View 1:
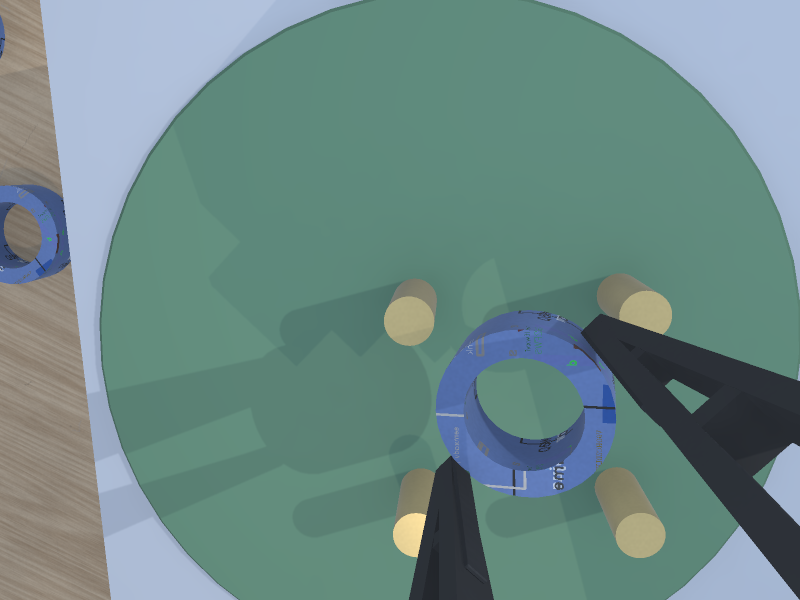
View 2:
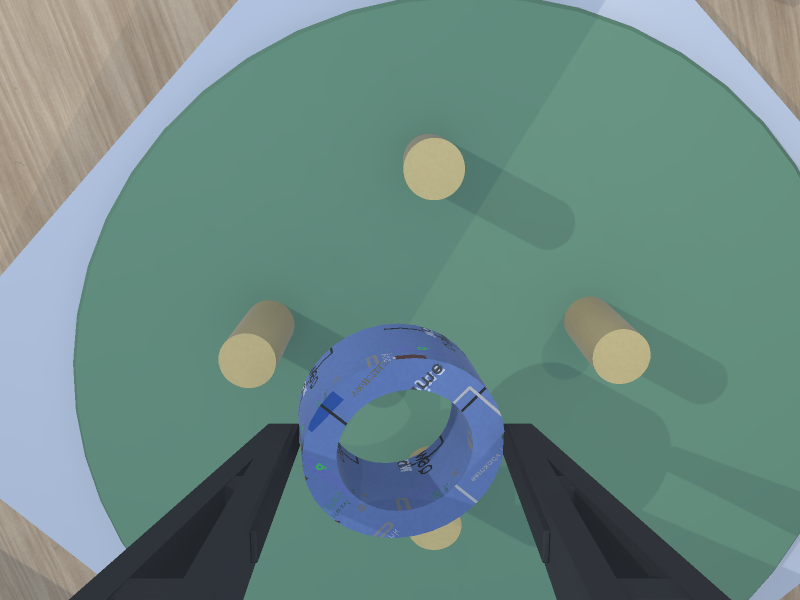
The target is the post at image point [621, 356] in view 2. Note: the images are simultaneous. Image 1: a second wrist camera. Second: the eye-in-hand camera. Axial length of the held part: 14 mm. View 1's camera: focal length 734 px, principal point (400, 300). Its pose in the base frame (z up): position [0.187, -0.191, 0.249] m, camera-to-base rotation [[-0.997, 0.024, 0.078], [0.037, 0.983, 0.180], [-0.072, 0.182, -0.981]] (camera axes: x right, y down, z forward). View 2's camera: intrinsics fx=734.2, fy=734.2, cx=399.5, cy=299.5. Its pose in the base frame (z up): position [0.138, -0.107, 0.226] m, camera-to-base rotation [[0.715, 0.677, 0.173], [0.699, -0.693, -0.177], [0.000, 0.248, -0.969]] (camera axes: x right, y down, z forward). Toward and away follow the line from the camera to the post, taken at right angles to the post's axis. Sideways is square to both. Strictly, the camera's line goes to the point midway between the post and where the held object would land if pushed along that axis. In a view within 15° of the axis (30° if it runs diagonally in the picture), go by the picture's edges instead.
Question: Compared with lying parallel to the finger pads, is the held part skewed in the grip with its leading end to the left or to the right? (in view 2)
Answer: left
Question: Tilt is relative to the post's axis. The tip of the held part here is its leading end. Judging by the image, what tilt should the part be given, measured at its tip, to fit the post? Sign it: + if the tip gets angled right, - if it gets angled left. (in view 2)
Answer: 7.1°
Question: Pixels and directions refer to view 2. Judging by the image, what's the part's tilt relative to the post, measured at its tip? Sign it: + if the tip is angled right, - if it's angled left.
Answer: -7.1°
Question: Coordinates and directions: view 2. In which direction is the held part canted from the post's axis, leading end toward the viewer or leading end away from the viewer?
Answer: toward
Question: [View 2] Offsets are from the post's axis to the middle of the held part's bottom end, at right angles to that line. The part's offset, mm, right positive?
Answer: -41.9 mm
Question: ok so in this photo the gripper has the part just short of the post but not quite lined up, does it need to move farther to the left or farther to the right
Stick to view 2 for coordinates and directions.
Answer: farther to the right
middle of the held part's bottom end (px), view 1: (530, 388)
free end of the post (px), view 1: (416, 535)
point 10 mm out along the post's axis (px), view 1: (414, 559)
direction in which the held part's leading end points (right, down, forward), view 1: [0.26, -0.23, 0.94]
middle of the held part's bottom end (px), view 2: (390, 408)
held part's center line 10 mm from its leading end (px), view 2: (400, 437)
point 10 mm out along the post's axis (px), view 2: (638, 375)
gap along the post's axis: 5.4 mm
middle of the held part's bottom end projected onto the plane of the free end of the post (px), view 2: (391, 397)
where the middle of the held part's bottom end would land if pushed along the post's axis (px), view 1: (528, 380)
